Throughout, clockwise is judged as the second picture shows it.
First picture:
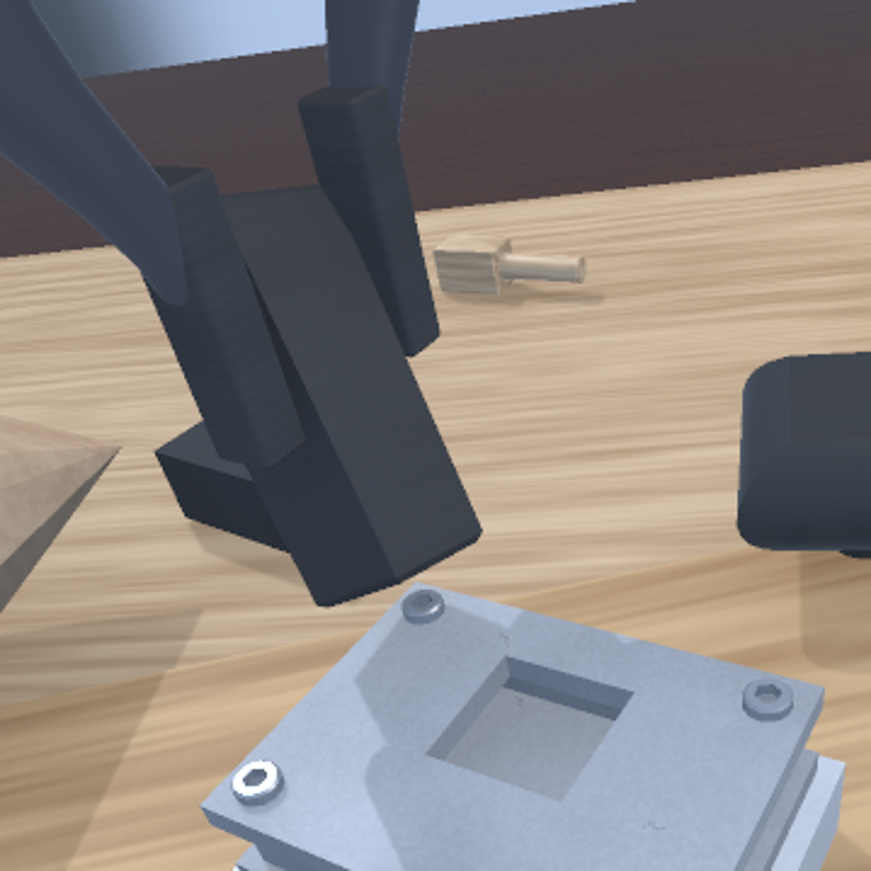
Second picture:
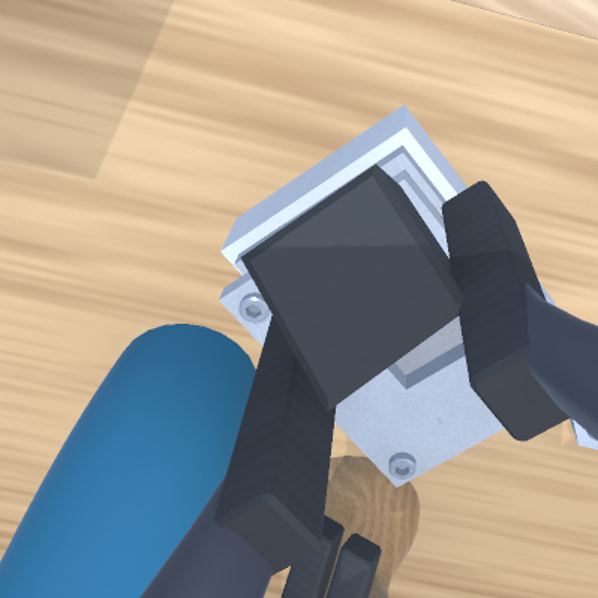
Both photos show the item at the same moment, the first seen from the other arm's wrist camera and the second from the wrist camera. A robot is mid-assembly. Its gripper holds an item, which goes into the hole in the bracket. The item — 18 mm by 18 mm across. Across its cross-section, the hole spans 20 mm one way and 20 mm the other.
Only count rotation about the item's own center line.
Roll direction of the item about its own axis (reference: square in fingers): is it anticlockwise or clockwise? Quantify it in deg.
3° anticlockwise
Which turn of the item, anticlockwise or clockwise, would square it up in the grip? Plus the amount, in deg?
3° clockwise
